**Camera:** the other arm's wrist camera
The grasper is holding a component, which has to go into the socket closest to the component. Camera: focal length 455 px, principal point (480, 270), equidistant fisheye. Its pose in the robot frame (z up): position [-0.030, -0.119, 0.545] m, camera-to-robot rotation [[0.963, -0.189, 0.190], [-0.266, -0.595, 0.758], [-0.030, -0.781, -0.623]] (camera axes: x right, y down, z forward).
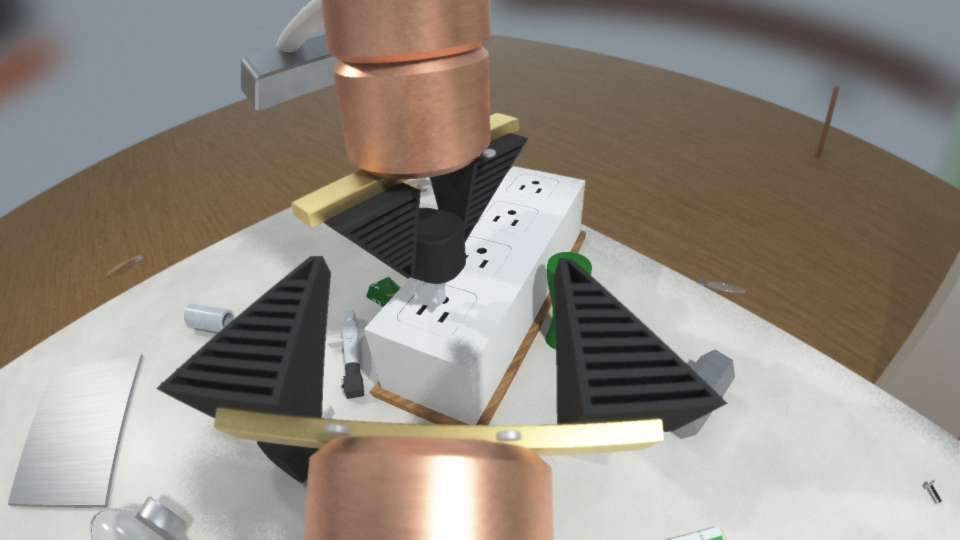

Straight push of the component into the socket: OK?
Yes. It's lined up and straight, so slide it straight in.
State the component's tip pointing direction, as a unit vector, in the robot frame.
[0.00, 0.00, -1.00]
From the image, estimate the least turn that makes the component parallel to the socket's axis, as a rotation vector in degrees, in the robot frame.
[0, 0, 0]
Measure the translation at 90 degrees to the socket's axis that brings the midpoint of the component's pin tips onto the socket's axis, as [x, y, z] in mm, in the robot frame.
[0.0, -0.1, 0.0]
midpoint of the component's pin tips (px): (435, 292)
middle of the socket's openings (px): (437, 307)
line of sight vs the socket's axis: 47°
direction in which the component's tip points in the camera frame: [0.03, 0.78, 0.62]
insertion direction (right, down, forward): [0.03, 0.78, 0.62]
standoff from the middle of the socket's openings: 9.9 mm
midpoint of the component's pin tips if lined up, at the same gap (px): (435, 292)
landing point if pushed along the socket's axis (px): (437, 306)
